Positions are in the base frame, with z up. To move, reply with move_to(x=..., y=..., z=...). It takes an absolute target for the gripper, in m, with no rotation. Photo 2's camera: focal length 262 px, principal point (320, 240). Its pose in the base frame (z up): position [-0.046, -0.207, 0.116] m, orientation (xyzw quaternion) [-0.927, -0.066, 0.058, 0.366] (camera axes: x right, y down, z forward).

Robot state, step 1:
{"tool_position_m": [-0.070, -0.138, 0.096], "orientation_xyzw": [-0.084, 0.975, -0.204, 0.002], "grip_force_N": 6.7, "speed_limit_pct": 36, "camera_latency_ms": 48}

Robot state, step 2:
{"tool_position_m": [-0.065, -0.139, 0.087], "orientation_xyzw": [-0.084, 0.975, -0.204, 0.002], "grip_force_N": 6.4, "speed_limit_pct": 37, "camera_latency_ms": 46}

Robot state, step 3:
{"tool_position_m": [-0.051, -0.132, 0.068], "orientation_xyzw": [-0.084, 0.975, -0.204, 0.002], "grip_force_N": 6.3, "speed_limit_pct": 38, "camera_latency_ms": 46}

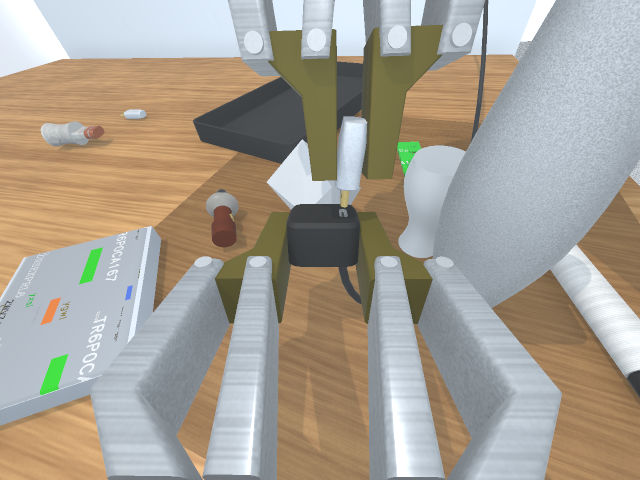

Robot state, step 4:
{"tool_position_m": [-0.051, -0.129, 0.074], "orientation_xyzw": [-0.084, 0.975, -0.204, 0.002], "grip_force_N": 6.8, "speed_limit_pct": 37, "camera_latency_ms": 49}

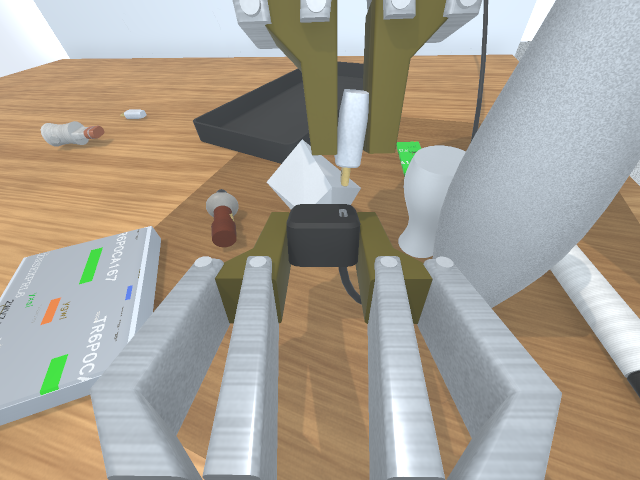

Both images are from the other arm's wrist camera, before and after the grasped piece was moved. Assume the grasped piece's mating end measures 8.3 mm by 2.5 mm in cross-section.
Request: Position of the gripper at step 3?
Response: [-0.051, -0.132, 0.068]

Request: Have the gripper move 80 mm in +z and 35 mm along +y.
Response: move_to(x=-0.051, y=-0.094, z=0.154)
